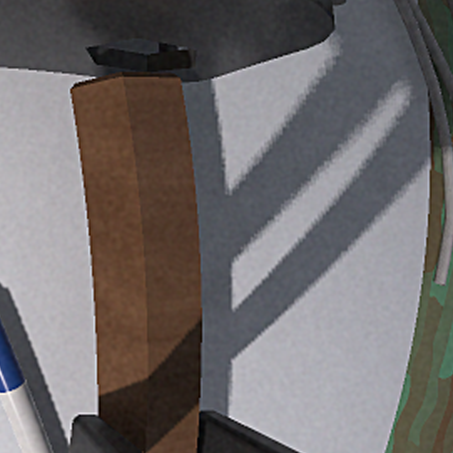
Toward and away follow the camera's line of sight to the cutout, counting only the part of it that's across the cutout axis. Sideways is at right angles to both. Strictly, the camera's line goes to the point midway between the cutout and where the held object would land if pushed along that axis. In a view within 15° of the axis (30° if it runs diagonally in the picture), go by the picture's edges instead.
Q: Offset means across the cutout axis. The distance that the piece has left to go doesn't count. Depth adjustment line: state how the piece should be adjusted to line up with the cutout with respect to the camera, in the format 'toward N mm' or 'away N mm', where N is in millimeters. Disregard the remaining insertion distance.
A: away 2 mm
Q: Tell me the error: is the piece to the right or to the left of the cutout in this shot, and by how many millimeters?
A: To the left, 4 millimeters
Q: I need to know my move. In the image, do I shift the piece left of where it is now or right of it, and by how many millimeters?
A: Right of it, 4 mm
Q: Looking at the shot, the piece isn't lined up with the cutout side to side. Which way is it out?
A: Left
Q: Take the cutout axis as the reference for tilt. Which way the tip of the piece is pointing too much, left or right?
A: It points too much to the left.
